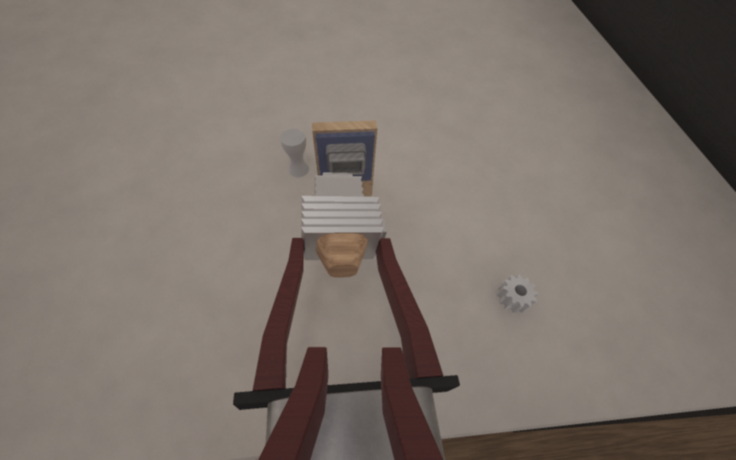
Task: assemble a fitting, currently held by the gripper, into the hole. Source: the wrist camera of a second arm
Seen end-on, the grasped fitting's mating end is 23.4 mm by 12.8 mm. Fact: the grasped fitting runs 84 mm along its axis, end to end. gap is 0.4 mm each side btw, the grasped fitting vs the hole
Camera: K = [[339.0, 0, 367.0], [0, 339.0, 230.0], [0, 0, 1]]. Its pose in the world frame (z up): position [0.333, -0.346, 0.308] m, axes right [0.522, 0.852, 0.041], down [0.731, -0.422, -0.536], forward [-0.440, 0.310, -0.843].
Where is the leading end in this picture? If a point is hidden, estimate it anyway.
(337, 178)
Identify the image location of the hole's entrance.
(347, 168)
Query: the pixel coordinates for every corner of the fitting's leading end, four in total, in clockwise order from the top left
(323, 172), (351, 173), (349, 183), (323, 182)
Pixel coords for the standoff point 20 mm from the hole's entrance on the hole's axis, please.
(348, 186)
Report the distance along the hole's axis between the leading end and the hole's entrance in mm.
10.3 mm
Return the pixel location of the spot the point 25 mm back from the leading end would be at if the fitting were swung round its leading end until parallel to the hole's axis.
(338, 202)
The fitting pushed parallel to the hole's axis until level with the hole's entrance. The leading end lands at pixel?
(336, 168)
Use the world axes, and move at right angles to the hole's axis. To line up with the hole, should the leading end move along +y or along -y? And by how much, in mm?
8.1 mm +y
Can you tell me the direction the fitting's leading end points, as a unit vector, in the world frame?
[-0.90, 0.44, -0.02]
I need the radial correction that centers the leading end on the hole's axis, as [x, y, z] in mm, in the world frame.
[3.9, 8.1, -0.2]
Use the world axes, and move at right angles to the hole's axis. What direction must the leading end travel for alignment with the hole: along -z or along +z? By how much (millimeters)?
0.2 mm -z
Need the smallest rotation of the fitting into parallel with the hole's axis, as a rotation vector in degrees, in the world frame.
[0, 1, 0]
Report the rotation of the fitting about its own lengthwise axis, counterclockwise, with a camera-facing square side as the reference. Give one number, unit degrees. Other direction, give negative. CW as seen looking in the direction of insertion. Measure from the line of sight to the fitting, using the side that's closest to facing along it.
-6
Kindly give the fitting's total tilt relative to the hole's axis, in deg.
1
